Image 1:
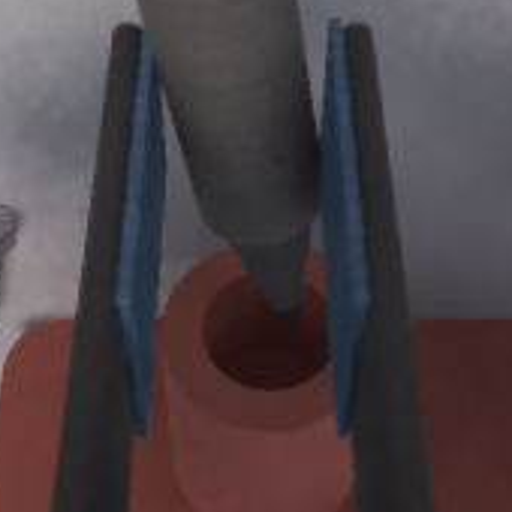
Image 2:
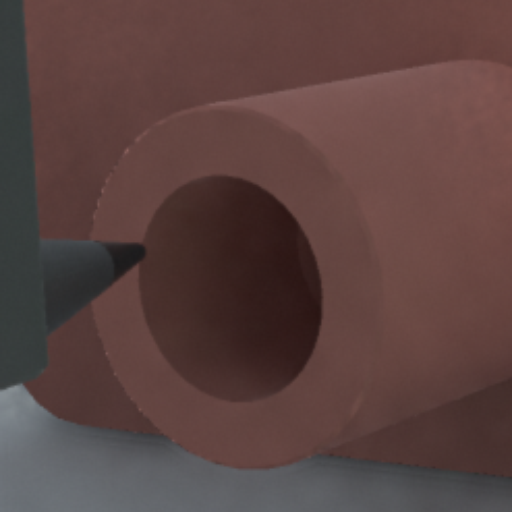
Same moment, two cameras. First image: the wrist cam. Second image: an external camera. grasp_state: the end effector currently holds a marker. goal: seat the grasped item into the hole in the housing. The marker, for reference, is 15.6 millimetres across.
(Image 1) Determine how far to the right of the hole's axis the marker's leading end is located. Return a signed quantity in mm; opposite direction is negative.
+3
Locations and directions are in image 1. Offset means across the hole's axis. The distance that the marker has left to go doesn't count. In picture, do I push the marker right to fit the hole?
No
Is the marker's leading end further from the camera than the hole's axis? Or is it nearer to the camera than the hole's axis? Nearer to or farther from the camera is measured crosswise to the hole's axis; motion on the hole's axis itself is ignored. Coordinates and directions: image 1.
nearer
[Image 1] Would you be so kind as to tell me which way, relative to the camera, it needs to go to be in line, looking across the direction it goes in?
Away from the camera
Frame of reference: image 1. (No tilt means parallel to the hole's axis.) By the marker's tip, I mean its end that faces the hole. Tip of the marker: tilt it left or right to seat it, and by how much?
Left by 9°
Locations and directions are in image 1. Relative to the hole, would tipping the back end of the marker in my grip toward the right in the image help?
Yes
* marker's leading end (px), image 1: [290, 325]
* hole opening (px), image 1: [269, 328]
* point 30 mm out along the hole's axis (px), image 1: [274, 206]
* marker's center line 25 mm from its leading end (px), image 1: [266, 219]
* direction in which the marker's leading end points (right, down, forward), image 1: [0.15, 0.67, 0.72]
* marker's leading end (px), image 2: [138, 251]
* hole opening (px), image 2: [228, 289]
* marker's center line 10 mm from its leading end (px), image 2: [73, 273]
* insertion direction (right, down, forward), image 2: [0.45, -0.11, 0.88]
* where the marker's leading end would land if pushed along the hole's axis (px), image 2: [202, 235]
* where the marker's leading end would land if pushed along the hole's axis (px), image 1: [288, 356]
